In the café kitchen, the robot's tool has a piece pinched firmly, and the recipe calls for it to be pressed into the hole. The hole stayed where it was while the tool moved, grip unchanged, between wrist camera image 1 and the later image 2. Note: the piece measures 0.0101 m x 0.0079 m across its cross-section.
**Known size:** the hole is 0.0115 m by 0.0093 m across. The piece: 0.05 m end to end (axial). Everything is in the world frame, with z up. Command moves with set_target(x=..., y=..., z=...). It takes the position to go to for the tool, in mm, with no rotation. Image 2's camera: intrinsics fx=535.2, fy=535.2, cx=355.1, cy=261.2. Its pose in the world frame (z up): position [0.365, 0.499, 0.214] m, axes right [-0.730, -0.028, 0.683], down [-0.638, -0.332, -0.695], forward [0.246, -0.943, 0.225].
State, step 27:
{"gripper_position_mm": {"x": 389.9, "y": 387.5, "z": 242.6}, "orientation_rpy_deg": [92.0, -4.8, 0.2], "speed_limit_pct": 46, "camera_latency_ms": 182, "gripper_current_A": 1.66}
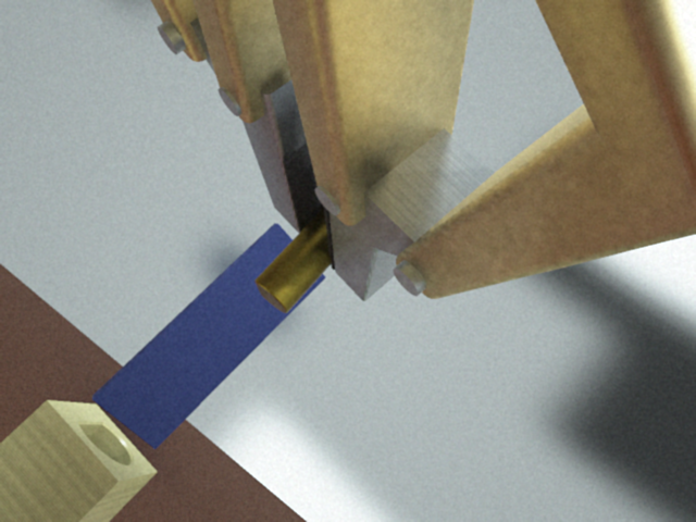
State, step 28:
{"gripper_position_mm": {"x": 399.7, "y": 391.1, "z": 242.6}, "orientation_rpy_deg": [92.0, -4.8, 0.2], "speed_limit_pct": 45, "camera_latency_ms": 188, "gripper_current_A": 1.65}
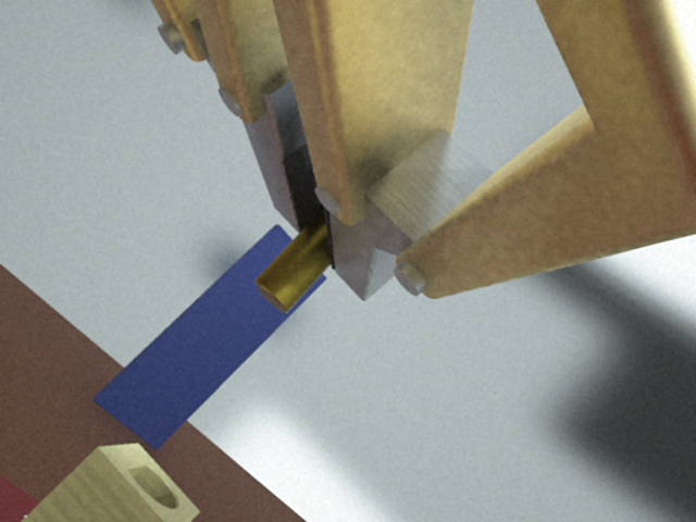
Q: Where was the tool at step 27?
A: {"x": 389.9, "y": 387.5, "z": 242.6}
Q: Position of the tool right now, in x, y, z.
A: {"x": 399.7, "y": 391.1, "z": 242.6}
